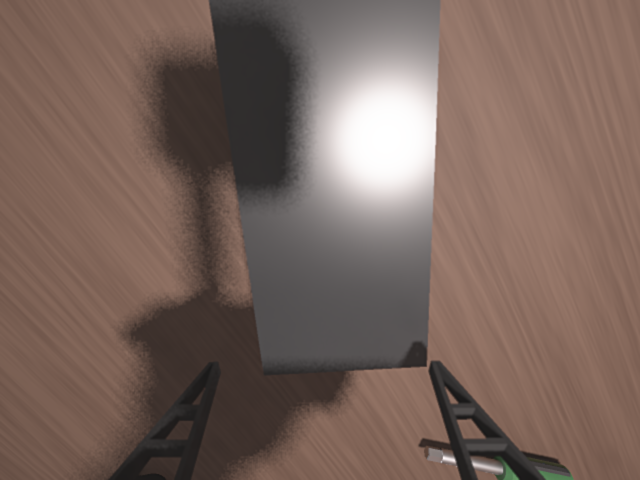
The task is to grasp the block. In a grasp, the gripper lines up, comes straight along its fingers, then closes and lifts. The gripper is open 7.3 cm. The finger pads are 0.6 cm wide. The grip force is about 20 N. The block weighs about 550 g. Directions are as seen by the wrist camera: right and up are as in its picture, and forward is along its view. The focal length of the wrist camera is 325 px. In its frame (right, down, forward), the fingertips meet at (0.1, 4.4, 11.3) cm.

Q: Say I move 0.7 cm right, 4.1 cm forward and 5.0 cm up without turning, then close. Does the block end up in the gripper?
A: Yes.
